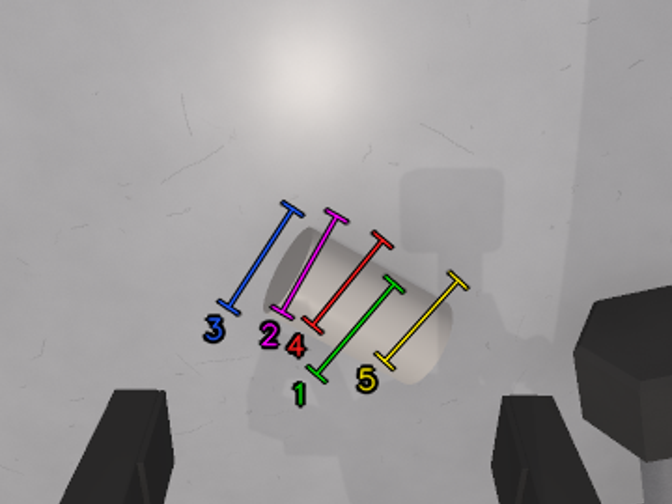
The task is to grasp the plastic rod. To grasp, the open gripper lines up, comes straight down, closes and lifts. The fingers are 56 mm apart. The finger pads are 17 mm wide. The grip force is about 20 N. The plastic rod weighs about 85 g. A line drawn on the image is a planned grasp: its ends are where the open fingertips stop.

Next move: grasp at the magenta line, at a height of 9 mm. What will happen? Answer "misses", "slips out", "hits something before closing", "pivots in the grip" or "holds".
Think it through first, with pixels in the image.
Open fingertips: (282, 312) and (336, 216)
Way in: clear.
The fingers overlap it by 32 mm from their tips.
Width at the pads: 42 mm
Once gripped, the pads press on it head-on.
Weight: about 85 g
Center of mass: (358, 306), 27 mm horizontally from the middle of where it's gripped
The pads can hold that.
Answer: holds
